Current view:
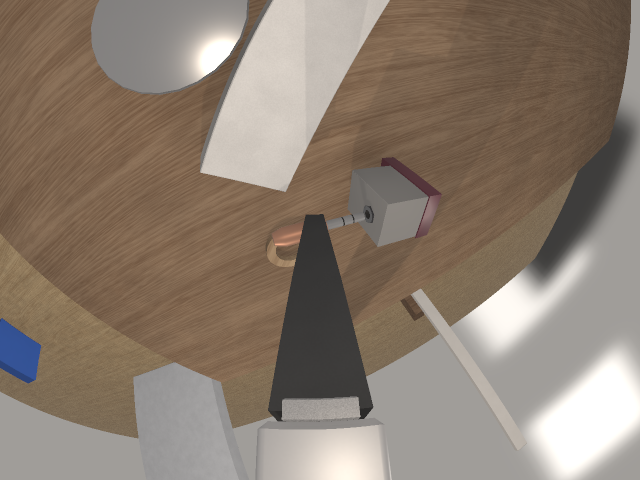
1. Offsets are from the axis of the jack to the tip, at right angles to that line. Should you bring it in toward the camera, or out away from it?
In toward the camera
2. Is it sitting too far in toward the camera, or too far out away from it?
Too far out away from it
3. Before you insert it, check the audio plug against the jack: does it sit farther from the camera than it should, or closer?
Farther
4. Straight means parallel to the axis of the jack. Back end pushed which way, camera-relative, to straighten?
Toward the camera.
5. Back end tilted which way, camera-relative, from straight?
Away from the camera.
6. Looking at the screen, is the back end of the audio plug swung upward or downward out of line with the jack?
downward
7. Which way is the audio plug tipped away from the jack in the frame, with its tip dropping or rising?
rising
